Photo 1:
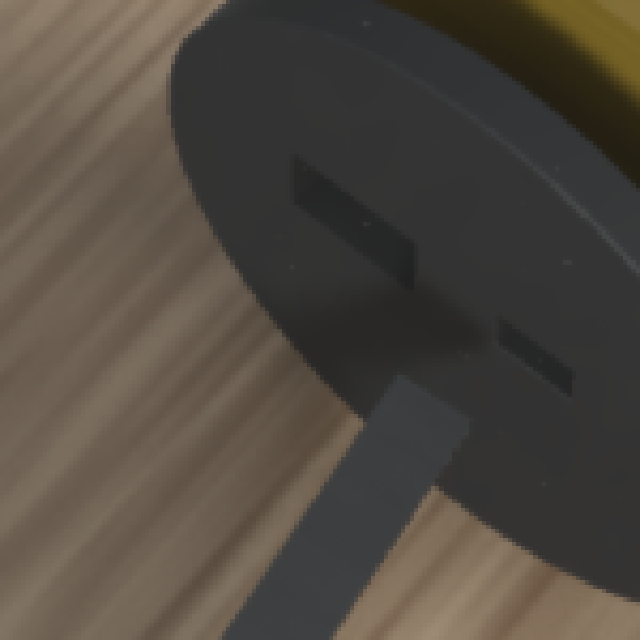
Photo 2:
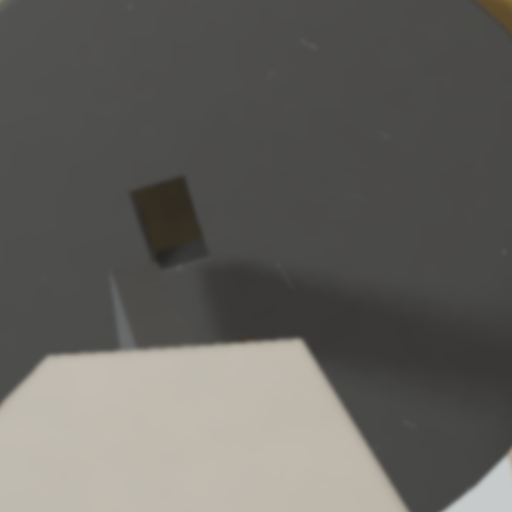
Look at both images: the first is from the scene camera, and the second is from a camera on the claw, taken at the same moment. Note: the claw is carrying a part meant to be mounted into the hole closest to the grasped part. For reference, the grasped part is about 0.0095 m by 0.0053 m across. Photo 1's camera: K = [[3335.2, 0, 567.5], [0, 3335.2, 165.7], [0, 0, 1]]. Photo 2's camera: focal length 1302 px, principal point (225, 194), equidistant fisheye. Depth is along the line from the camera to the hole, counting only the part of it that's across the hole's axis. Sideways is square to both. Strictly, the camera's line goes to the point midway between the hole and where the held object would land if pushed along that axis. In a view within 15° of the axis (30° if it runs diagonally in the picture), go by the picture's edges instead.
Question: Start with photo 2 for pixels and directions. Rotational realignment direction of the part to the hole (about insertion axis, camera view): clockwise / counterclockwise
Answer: counterclockwise

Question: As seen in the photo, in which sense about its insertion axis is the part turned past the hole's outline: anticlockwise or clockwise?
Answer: clockwise

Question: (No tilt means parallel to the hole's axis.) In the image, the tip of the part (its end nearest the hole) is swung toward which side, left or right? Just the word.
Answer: left

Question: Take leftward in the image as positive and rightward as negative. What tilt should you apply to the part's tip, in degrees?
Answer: -6°

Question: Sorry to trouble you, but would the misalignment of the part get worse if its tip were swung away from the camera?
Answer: Yes

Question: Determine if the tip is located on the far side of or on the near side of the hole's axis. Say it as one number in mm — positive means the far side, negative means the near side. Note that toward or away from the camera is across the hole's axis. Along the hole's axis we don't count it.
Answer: 4.2

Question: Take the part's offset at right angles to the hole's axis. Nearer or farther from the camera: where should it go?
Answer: nearer
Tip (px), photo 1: (433, 403)
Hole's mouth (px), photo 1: (532, 357)
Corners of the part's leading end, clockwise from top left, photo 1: (398, 373), (473, 420), (468, 433), (394, 386)
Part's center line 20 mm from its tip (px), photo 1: (332, 555)
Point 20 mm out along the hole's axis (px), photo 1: (415, 481)
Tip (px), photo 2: (138, 306)
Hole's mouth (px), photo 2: (170, 225)
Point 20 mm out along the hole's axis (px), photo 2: (176, 295)
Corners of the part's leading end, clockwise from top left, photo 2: (109, 269), (157, 262), (167, 343), (120, 350)
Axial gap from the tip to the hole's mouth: 13.6 mm
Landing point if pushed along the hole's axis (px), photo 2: (137, 258)
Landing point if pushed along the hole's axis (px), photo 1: (513, 320)
